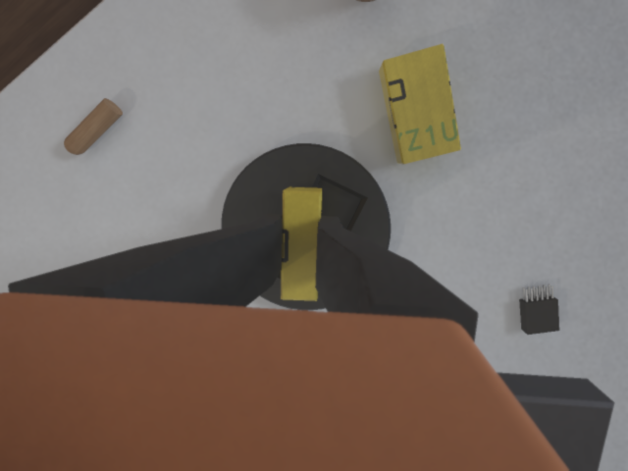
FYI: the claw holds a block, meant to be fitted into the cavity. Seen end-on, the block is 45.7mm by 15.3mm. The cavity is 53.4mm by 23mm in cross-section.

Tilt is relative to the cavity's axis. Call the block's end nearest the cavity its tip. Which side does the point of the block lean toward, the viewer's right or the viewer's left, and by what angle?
The viewer's left, 2.1°

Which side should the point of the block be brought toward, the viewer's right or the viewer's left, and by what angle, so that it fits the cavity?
The viewer's right, 2.1°

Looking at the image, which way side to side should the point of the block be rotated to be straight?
Right

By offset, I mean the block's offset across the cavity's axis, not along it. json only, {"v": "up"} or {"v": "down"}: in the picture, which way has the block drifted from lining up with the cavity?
{"v": "up"}

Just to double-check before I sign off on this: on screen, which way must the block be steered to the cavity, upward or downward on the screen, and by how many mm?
Downward, 2.6 mm

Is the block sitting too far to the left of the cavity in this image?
Yes

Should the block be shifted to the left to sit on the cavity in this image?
No

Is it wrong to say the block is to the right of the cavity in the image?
Yes

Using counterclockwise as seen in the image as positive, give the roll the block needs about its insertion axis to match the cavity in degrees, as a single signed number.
-23.3

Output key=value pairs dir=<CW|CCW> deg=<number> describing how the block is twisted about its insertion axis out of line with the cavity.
dir=CCW deg=23.3

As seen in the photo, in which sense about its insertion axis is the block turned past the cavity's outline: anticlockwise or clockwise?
anticlockwise
